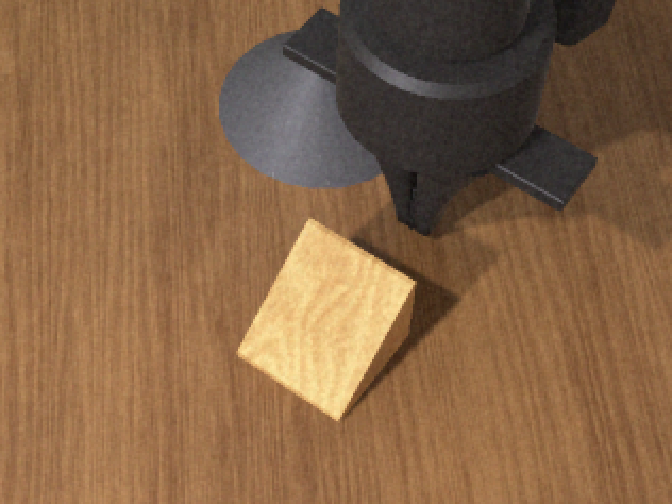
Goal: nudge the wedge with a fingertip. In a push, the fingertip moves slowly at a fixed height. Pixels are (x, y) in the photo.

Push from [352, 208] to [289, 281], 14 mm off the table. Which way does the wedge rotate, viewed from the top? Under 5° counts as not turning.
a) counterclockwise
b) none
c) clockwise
a
